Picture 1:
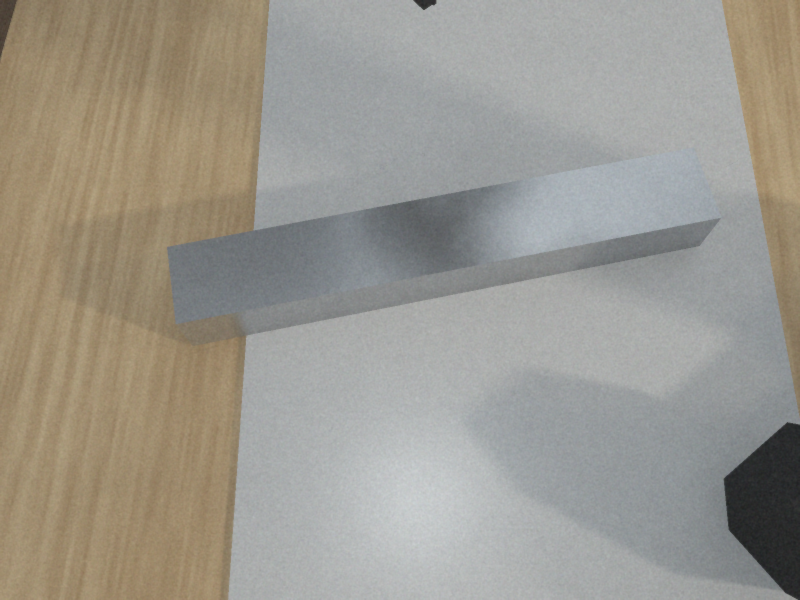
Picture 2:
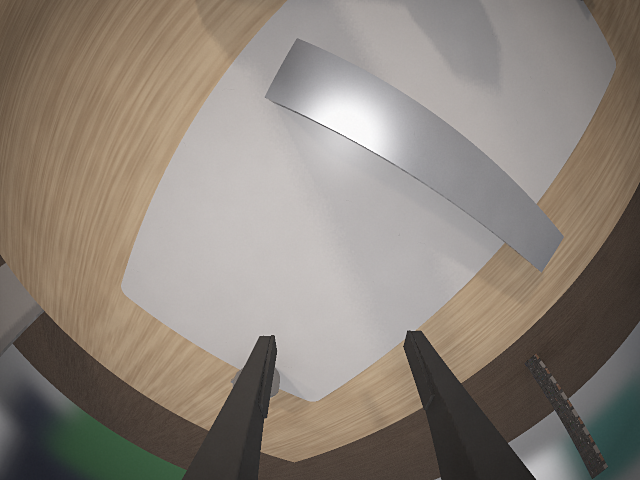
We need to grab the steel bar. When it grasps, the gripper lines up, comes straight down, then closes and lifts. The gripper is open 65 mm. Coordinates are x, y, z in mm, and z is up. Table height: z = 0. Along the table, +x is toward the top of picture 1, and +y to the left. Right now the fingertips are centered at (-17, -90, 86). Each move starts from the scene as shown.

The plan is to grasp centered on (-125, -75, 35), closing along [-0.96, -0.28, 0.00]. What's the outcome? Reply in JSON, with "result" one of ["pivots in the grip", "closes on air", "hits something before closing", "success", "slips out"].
{"result": "closes on air"}

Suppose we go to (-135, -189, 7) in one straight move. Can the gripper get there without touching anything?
No

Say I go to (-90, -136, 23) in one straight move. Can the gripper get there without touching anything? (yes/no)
no
